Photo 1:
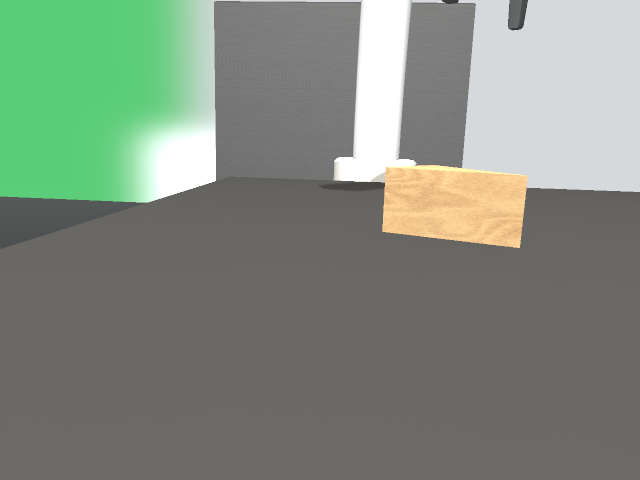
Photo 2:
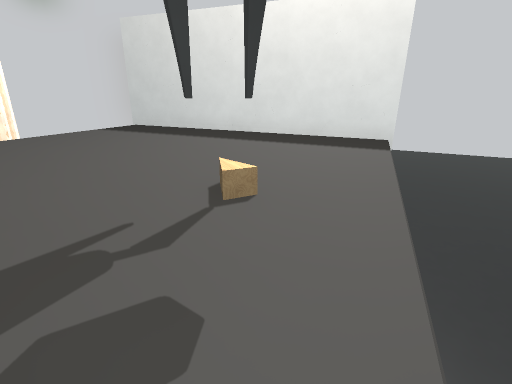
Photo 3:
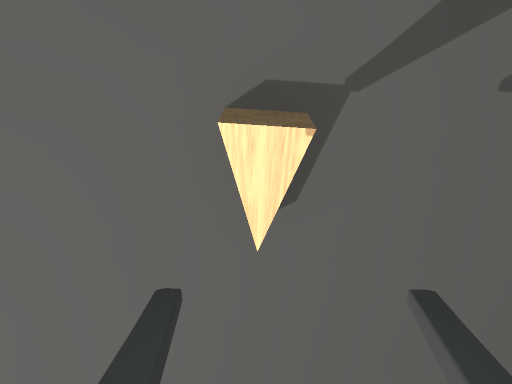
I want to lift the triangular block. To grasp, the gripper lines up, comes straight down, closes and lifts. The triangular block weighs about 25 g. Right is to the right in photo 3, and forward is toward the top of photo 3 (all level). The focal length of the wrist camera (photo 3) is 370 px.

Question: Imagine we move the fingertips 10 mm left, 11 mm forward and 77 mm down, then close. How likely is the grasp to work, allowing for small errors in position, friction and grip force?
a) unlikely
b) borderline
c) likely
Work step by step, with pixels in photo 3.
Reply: Open fingertips: [189, 164] and [327, 165]
Their height above the table: 26 mm
Way in: clear.
The fingers overlap it by 6 mm from their tips.
Width at the pads: 29 mm
Once gripped, the pads press on it about 20° from head-on.
Weight: about 25 g
Center of mass: [263, 160], 1 mm horizontally from the middle of where it's gripped
The pads can hold that.
Answer: c
